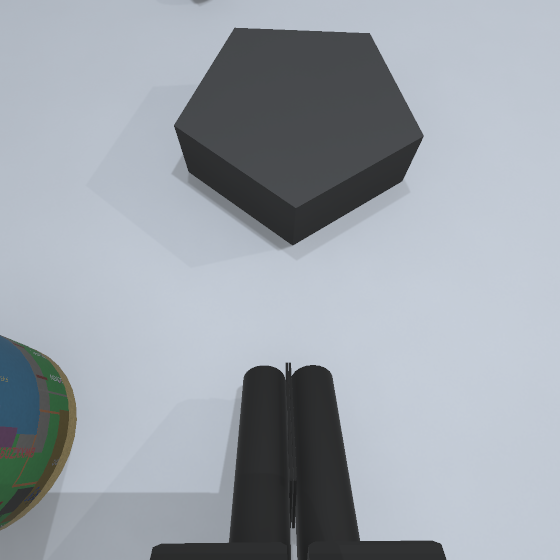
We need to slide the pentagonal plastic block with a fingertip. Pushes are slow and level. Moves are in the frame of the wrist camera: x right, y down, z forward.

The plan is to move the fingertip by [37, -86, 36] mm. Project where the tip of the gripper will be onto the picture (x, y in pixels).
[385, 131]

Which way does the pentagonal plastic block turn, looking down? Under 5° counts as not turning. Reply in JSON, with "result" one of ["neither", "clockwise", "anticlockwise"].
{"result": "anticlockwise"}
